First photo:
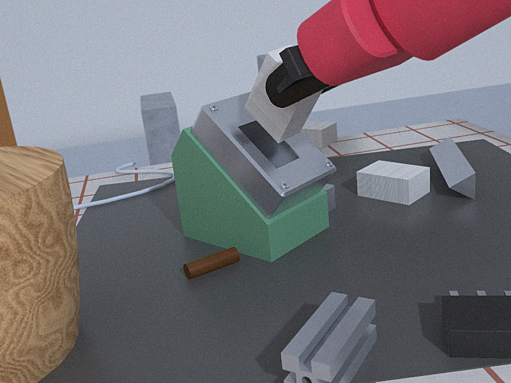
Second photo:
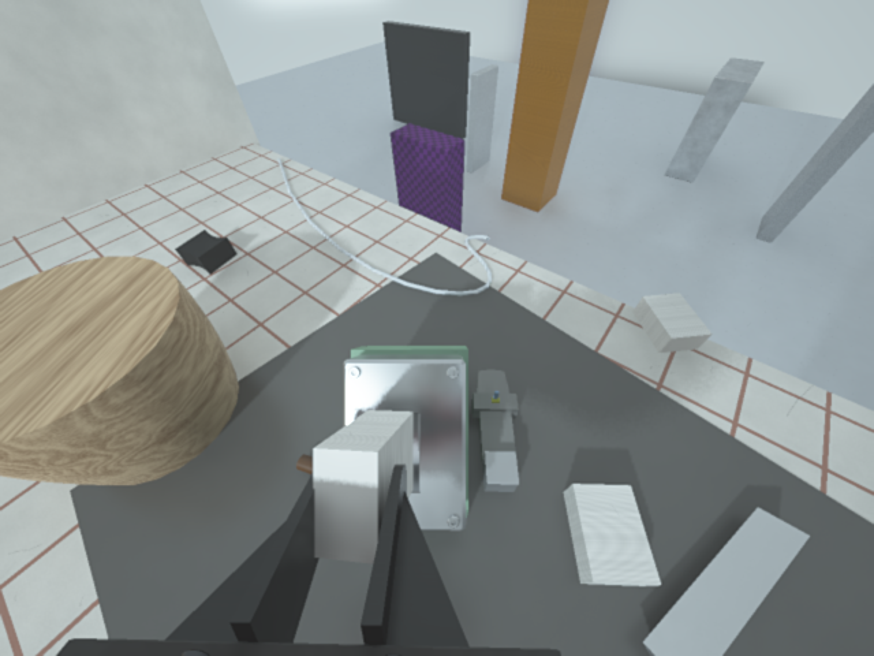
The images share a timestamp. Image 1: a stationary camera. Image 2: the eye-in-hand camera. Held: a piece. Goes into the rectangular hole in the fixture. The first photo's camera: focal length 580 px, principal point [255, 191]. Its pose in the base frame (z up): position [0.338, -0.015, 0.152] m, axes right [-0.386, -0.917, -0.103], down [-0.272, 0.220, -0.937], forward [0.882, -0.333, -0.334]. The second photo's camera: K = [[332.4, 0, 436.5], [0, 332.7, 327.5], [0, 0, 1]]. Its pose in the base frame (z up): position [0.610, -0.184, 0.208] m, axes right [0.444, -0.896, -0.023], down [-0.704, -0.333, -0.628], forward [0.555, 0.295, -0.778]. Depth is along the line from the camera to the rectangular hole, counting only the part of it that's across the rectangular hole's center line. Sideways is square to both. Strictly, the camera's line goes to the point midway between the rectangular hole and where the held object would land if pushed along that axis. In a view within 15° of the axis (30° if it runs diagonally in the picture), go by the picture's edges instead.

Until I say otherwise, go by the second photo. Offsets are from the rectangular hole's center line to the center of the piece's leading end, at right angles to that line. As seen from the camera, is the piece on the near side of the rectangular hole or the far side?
near
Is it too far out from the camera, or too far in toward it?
Too far in toward the camera, 6.1 mm.
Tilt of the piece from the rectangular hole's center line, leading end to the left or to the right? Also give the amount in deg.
Right, 7°
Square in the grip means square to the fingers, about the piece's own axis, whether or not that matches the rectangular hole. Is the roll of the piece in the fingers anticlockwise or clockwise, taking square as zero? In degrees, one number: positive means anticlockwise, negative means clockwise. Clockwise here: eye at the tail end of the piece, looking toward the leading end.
0
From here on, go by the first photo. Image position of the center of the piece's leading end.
[272, 120]
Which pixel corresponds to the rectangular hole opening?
[269, 142]
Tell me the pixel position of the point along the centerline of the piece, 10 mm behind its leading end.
[277, 108]
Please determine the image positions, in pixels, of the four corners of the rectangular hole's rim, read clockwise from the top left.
[239, 127], [263, 118], [299, 157], [276, 167]
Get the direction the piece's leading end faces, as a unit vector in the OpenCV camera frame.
[-0.30, 0.58, 0.76]
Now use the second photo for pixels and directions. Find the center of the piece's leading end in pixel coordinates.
[390, 449]
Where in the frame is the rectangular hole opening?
[393, 452]
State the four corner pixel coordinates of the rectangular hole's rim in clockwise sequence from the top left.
[367, 413], [418, 414], [418, 492], [368, 491]
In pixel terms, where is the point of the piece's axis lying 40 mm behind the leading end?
[347, 502]
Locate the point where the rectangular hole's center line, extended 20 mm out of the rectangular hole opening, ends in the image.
[384, 474]
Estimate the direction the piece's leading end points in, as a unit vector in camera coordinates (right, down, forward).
[0.16, -0.01, 0.99]
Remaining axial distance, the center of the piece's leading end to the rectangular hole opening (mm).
12.1 mm
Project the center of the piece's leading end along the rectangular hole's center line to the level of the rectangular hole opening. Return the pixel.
[395, 438]
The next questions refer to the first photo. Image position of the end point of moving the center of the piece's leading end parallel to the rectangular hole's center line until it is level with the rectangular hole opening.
[263, 134]
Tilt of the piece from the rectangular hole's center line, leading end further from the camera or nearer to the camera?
Further
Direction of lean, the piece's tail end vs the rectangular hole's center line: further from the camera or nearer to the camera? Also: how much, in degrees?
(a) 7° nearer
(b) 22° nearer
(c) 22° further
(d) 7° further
a
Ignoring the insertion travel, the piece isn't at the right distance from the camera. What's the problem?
It's too far from the camera.
